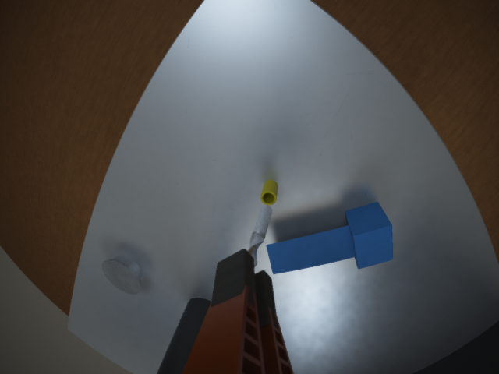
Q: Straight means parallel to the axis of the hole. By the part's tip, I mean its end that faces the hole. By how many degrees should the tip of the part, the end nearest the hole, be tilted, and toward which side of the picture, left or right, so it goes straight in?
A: 3° to the left

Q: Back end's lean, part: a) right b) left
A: b
